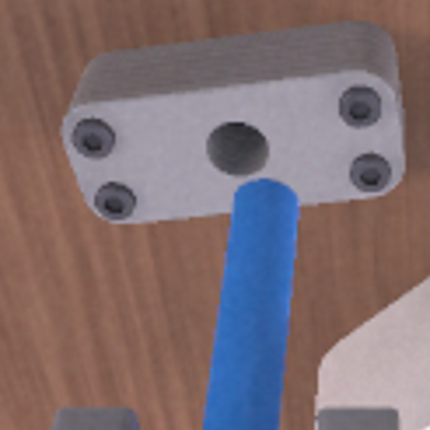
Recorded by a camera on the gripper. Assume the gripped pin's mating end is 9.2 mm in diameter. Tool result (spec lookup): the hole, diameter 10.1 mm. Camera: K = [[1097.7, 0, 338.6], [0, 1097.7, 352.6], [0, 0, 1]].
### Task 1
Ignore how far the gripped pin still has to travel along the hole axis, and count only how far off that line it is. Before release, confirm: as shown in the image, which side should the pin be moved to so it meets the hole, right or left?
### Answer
Left
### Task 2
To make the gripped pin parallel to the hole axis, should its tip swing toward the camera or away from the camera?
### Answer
away
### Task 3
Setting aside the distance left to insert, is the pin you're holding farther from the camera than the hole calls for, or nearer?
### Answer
Nearer
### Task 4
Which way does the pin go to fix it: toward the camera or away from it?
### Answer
Away from the camera, 7.2 mm.
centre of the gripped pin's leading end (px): (267, 195)
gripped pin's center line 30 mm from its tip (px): (247, 374)
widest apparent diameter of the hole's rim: 64 px
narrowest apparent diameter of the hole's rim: 54 px
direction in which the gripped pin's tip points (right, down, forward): [0.05, -0.83, 0.56]
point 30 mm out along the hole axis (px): (216, 265)
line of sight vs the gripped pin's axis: 48 degrees
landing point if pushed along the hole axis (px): (278, 116)
